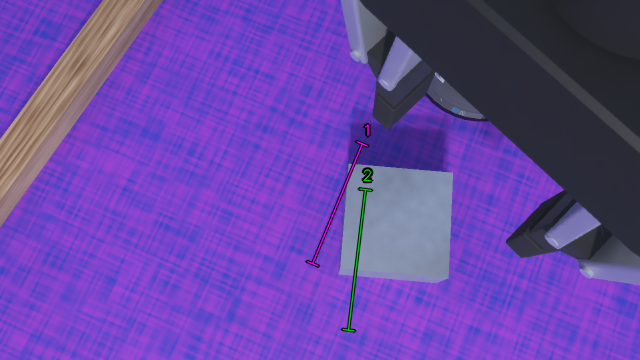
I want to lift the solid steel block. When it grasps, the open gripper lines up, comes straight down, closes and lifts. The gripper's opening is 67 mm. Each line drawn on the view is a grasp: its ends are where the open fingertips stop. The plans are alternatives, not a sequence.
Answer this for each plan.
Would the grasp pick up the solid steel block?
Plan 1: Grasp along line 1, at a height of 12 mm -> No.
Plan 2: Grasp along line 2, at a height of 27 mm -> No.
